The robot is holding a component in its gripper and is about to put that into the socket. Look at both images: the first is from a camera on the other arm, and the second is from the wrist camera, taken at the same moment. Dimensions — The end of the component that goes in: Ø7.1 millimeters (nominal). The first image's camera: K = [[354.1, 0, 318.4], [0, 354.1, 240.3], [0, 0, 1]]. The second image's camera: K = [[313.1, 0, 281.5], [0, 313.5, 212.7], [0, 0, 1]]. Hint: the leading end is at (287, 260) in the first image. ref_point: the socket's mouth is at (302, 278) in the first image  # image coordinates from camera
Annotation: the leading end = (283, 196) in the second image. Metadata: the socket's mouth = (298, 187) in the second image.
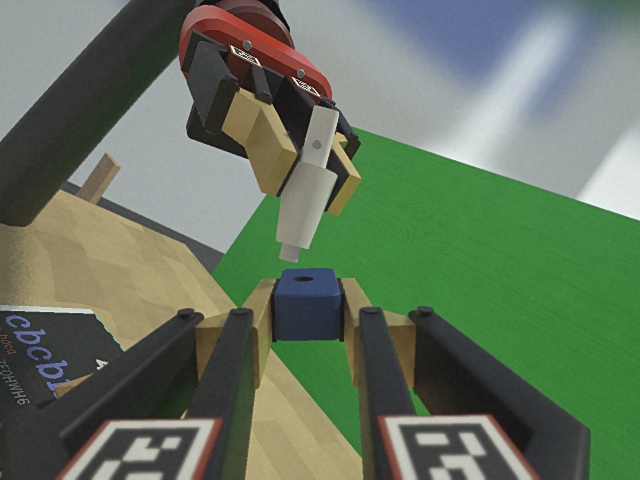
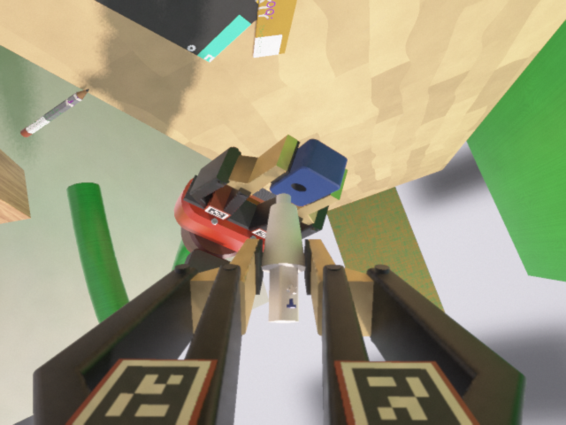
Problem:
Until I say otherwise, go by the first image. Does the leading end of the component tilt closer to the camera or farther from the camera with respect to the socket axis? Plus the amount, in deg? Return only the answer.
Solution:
Closer, 8°
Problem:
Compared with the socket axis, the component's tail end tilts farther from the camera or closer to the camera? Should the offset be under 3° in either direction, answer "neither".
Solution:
Farther
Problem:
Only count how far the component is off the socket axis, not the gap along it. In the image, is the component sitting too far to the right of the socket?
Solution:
No
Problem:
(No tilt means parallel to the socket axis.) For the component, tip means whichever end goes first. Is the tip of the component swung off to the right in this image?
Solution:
No.
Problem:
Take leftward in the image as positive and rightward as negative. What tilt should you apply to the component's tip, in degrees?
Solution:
-15°
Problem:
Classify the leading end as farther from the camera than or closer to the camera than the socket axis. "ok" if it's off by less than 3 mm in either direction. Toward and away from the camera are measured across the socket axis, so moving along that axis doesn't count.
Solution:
ok
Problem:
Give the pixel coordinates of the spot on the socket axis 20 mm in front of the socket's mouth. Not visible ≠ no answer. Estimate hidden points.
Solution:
(302, 227)
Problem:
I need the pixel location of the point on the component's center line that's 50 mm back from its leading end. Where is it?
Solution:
(321, 132)
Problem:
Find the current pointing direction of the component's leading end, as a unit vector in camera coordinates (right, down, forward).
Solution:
[-0.25, 0.97, 0.00]
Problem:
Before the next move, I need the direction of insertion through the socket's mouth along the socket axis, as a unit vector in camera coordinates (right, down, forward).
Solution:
[0.00, 0.99, 0.15]
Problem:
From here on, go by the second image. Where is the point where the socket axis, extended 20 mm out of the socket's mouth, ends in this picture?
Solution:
(286, 223)
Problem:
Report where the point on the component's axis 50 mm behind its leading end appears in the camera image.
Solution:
(283, 303)
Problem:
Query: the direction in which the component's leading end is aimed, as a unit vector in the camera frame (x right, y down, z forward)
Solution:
[0.00, -0.92, 0.39]
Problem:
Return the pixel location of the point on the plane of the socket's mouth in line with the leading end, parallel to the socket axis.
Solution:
(288, 183)
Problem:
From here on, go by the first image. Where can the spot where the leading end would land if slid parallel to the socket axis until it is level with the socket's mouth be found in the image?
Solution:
(288, 279)
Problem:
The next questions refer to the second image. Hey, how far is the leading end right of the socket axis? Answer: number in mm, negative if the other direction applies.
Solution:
-5.6
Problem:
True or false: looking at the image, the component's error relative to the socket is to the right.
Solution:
False
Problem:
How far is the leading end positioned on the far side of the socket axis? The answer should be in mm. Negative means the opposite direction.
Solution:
-0.8
